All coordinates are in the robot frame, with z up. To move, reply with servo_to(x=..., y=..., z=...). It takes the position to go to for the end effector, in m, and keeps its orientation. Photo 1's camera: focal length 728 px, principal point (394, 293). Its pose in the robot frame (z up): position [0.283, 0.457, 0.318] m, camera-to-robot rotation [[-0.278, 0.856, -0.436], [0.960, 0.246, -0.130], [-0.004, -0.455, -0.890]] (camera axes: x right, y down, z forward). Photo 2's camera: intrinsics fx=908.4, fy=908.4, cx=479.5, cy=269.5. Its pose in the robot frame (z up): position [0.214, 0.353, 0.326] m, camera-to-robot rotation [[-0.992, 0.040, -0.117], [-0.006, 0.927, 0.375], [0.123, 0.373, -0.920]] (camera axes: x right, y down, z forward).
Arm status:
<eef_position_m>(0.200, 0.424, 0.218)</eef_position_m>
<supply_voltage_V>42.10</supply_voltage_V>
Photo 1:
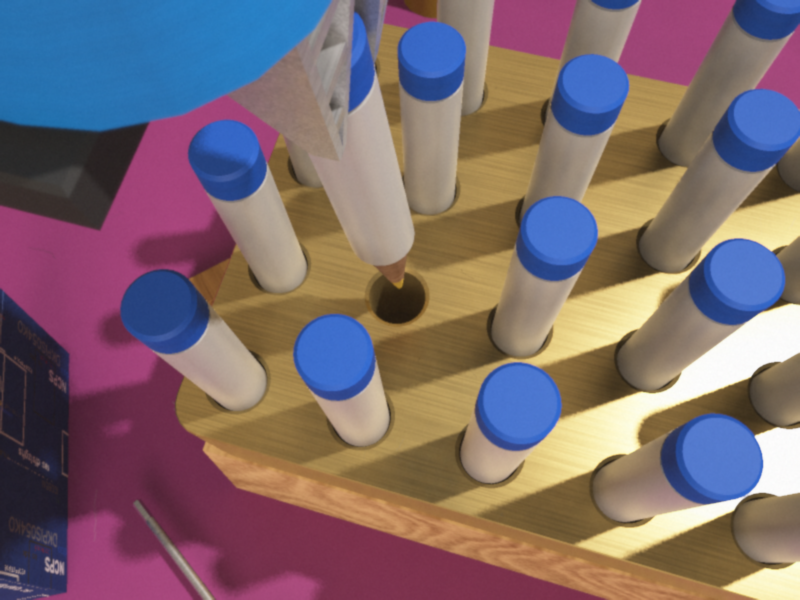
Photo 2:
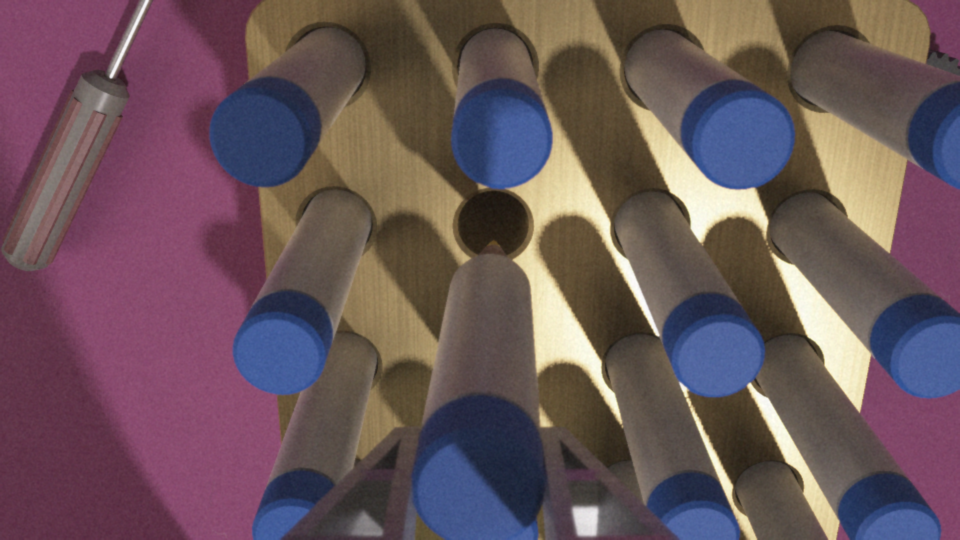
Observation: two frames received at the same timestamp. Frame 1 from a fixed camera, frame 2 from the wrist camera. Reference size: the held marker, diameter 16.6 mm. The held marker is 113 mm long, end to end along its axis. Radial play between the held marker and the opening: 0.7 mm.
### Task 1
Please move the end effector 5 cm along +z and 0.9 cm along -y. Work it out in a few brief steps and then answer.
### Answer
Now at (0.200, 0.424, 0.218)
Move by (0.000, -0.009, 0.050)
x: 0.200 + 0.000 = 0.200
y: 0.424 - 0.009 = 0.415
z: 0.218 + 0.050 = 0.268
So: servo_to(x=0.200, y=0.415, z=0.268)
